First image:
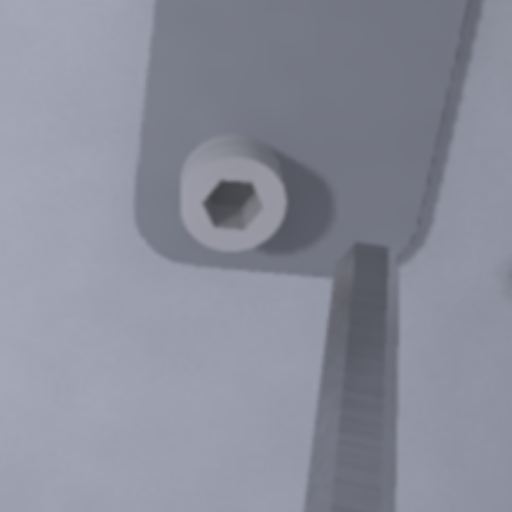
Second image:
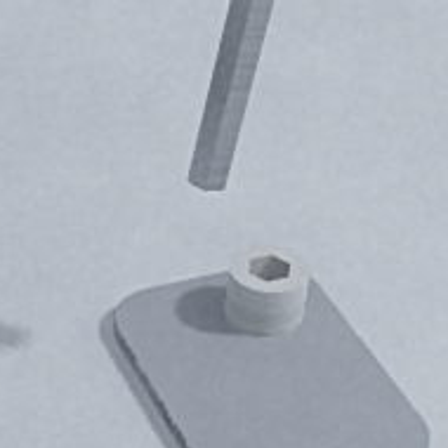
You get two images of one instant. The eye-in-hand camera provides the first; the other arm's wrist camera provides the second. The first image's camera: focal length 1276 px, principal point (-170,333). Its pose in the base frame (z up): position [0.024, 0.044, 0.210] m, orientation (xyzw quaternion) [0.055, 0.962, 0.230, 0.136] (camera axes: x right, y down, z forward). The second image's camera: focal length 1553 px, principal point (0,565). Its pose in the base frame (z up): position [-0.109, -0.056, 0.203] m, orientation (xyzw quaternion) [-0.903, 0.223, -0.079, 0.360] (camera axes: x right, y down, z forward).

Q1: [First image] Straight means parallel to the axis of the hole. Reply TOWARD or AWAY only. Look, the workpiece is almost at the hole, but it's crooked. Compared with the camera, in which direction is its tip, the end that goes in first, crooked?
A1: AWAY

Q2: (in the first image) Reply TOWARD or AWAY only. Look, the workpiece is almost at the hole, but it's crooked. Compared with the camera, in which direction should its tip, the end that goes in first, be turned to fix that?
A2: TOWARD

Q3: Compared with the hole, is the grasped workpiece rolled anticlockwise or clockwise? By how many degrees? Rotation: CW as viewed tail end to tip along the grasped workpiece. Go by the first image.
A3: 1° clockwise

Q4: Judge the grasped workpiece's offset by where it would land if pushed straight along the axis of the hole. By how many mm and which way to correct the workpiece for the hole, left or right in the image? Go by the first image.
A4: 13.2 mm left

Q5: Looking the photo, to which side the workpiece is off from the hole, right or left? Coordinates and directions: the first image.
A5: Right
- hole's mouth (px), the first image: (232,205)
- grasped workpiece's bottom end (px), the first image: (367,267)
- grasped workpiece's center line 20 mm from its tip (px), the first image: (361,345)
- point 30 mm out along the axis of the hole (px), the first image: (242,310)
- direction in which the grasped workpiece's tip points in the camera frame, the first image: [0.37, -0.42, 0.83]
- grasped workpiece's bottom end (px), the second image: (206,182)
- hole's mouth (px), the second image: (269,268)
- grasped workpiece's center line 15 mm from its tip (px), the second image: (229,89)
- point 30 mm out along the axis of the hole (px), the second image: (291,98)
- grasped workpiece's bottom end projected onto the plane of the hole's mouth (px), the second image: (196,291)
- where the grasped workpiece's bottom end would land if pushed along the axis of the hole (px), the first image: (347,200)
